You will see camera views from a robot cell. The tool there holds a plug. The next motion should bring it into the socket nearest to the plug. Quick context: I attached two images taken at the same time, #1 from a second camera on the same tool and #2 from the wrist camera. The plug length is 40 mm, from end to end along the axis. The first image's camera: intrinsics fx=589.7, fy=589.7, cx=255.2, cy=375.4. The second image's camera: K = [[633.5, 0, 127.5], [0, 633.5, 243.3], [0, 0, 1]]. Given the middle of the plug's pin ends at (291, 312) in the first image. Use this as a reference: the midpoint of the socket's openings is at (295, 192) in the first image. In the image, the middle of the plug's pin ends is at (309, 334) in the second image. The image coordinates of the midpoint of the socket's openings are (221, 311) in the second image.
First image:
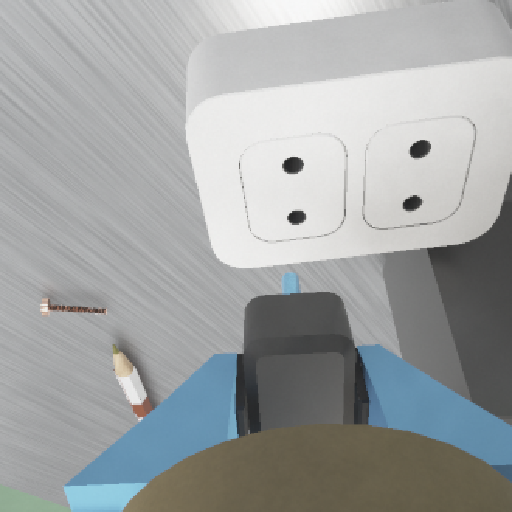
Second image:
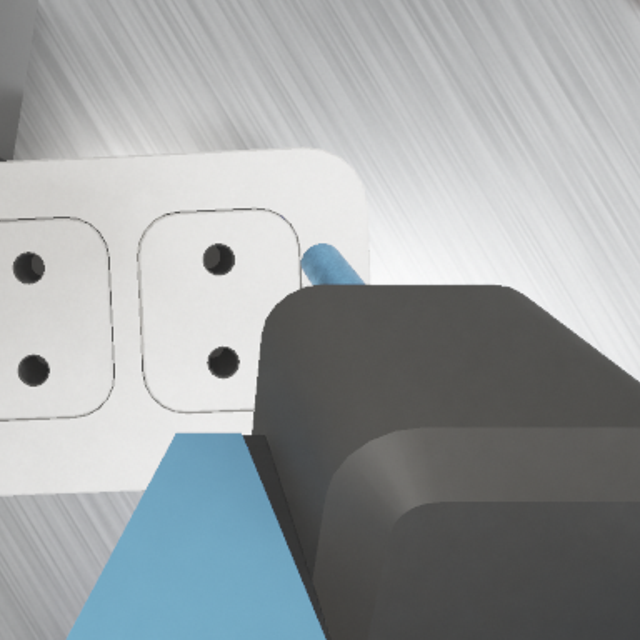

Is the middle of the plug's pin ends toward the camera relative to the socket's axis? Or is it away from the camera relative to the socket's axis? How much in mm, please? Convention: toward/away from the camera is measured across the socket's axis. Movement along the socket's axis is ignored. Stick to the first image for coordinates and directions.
Away, 2.1 mm
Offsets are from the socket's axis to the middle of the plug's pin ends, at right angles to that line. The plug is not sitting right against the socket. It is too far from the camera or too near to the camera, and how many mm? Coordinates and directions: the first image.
Too far from the camera, by 2.1 mm.
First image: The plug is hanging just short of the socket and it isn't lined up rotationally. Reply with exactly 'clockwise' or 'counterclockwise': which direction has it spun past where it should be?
clockwise
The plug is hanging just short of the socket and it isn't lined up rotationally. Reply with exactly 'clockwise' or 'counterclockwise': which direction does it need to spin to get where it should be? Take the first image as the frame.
counterclockwise
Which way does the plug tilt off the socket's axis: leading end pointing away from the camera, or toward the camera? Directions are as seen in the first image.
Away
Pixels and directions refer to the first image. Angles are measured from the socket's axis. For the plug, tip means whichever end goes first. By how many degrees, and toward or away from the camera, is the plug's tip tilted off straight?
21 degrees, away from the camera.
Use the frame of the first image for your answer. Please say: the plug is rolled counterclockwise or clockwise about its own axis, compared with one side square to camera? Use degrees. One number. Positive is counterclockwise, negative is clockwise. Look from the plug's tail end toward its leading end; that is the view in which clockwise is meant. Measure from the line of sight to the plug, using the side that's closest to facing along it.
-3
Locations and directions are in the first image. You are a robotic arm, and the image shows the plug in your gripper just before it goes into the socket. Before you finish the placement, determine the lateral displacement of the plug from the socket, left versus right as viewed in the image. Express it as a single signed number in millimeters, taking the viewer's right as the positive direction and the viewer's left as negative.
-4.9 mm
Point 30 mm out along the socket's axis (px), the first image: (304, 267)
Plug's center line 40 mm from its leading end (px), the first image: (301, 411)
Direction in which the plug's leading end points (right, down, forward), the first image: [0.00, -0.58, 0.81]
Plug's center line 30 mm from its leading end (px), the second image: (423, 544)
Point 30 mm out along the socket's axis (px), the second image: (249, 337)
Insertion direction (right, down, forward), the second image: [0.02, -0.01, 1.00]
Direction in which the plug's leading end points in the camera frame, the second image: [-0.01, -0.37, 0.93]
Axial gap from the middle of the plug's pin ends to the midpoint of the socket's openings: 42.8 mm
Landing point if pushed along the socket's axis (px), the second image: (246, 298)
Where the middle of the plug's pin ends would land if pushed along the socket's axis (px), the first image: (279, 200)
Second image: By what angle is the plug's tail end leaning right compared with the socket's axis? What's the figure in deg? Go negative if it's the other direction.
1
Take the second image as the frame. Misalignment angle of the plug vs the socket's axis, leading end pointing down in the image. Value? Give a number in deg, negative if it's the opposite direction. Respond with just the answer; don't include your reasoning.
-21
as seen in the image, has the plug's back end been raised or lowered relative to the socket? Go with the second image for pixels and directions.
it's been lowered.
